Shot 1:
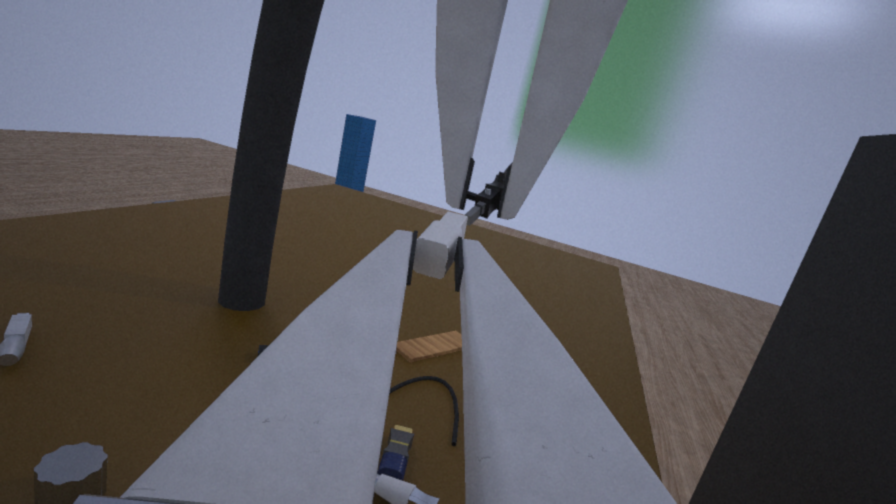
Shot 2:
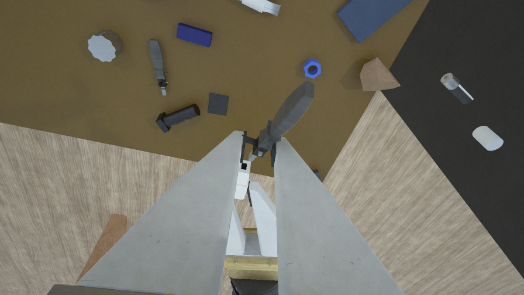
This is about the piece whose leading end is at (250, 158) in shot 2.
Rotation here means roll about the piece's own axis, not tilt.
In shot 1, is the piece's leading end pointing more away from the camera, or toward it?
toward
